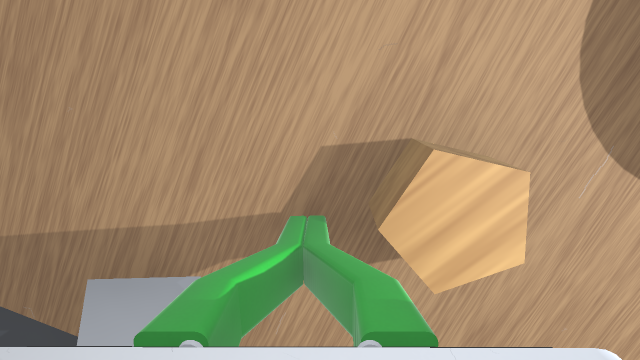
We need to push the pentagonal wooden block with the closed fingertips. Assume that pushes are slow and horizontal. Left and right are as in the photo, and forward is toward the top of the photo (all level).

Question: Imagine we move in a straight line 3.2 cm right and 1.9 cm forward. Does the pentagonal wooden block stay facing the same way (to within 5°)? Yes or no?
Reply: No

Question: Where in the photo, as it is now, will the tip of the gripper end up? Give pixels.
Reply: (384, 192)
